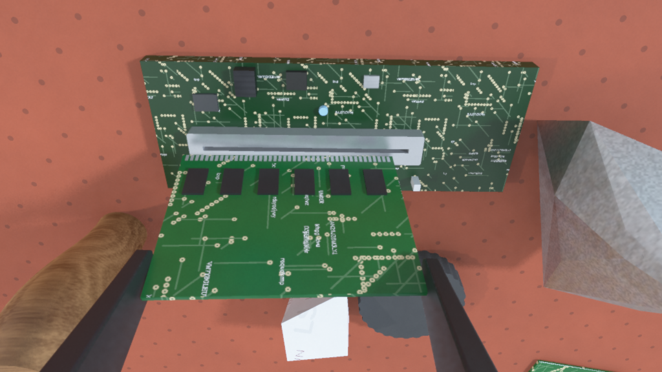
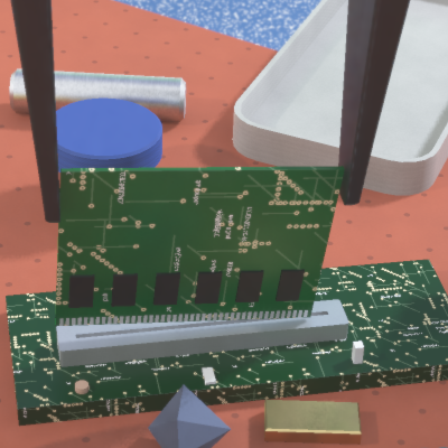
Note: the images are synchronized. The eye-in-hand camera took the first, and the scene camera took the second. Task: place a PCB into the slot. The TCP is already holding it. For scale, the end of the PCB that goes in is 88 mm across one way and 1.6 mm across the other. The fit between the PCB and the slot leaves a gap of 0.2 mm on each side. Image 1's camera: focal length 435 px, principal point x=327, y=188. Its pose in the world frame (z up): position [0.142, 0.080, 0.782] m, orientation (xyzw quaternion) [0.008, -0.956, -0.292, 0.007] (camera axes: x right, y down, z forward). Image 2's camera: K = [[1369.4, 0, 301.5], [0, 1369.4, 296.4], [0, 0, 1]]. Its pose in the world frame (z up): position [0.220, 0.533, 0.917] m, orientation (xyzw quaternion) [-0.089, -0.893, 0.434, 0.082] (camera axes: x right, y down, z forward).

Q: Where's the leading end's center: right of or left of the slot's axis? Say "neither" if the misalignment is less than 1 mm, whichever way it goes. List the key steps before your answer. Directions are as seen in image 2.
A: Leading end at x=185, y=320, slot at x=204, y=324
Gap along the axis ≈ 3.7 mm
Pushed straight in, it lands at x=185, y=328
Its miss has a component of 19.2 px left
Scale that way ≈ 2.91 px/mm
Offset = 19.2 / 2.91 = 6.6 mm
=> Left
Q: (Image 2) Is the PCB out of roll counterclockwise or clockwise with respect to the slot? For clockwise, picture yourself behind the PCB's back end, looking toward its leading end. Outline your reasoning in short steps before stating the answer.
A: Across its leading end, its midline runs from x=61, y=324 to x=304, y=316
Matched to the slot, that would run from x=61, y=327 to x=303, y=313
So it's rolled about 2° clockwise
=> Clockwise
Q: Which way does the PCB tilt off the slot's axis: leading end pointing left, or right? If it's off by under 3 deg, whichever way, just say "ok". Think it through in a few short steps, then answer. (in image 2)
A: Leading end at x=185, y=320
50 mm back along its center line: x=199, y=213
If it were straight, that would be at x=188, y=198
The difference has a component of 12.2 px right
At about 3.15 px/mm, that's 12.2 / 3.15 = 3.9 mm
Its back end leans asin(3.9 / 50) = 4° that way, so its leading end points left
=> Left
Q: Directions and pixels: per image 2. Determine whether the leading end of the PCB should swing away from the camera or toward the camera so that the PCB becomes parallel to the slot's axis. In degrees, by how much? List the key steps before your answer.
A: Leading end at x=185, y=320
50 mm back along its center line: x=199, y=213
If it were straight, that would be at x=188, y=198
The difference has a component of 12.8 px toward the camera
At about 1.76 px/mm, that's 12.8 / 1.76 = 7.3 mm
Its back end leans asin(7.3 / 50) = 8° that way, so its leading end points away from the camera
=> Toward, 8 deg
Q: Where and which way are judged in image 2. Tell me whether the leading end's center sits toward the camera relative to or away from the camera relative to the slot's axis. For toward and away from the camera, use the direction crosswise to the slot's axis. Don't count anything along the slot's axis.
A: Toward
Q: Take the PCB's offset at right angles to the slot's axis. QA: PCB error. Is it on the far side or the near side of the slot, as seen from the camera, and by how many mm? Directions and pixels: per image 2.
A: Near side, 2.6 mm
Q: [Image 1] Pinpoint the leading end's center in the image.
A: x=289, y=156
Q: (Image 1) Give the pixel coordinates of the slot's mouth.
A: x=306, y=149
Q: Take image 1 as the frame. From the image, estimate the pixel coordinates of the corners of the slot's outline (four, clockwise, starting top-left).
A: x=206, y=146, x=404, y=149, x=404, y=153, x=207, y=150
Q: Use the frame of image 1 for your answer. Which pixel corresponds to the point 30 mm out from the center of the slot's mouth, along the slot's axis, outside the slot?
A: x=303, y=188
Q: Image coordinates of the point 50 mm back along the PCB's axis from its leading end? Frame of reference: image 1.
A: x=288, y=248
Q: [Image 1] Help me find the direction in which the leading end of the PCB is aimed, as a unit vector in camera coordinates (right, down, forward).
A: [-0.06, -0.68, 0.73]
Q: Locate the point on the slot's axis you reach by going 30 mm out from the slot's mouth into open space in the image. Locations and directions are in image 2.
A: x=206, y=254
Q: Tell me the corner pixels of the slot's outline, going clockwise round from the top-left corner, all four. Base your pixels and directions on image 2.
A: x=80, y=334, x=322, y=311, x=323, y=314, x=81, y=337
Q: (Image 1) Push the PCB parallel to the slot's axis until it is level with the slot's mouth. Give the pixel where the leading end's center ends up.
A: x=290, y=152
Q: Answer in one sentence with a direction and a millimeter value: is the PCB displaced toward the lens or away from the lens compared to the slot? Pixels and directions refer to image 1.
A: It is displaced 2.0 mm away from the lens.
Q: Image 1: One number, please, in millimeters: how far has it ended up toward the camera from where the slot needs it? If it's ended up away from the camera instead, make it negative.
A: -2.0 mm
